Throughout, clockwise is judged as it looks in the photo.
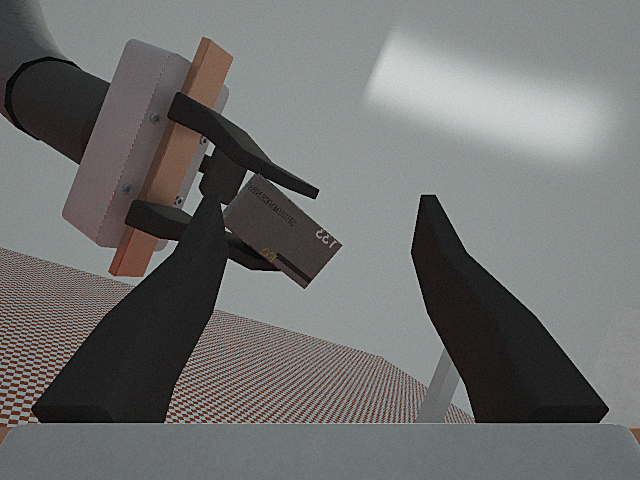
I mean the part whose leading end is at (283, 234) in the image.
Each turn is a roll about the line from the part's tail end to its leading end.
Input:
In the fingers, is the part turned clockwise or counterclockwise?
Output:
Clockwise

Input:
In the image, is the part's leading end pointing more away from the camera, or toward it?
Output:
Toward
